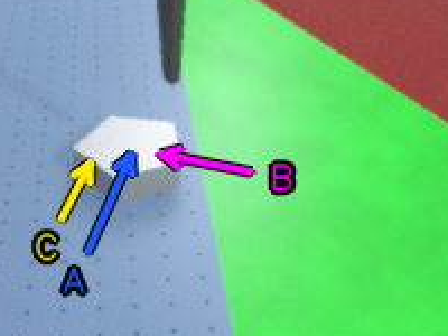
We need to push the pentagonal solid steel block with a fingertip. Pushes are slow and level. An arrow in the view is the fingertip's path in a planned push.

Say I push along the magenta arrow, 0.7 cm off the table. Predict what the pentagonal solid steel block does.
It slides, and turns counterclockwise by about 10° (seen from above).
